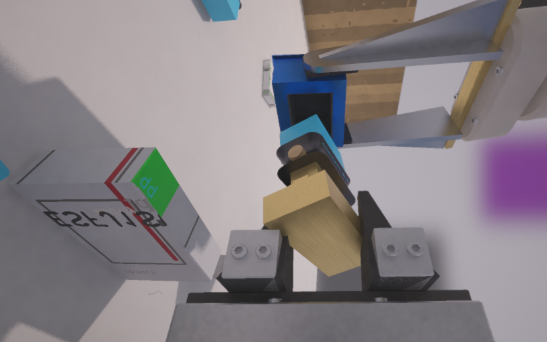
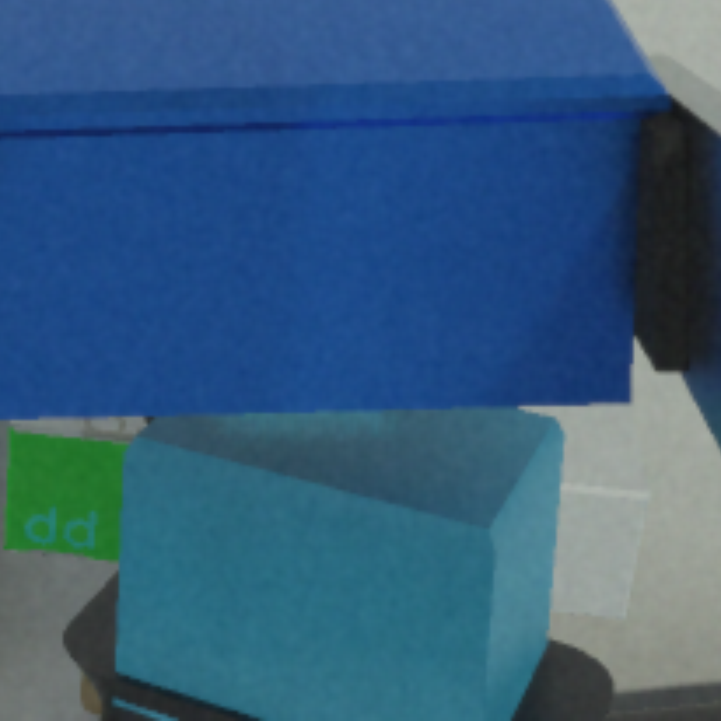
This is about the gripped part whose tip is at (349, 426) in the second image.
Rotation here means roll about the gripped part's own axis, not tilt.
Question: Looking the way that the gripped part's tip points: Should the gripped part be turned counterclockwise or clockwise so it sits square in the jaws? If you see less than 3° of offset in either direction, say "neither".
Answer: Clockwise
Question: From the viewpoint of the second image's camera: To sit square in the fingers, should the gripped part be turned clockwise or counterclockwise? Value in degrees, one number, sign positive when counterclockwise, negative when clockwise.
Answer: 25
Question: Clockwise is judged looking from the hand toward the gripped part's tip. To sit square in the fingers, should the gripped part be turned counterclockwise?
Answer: No
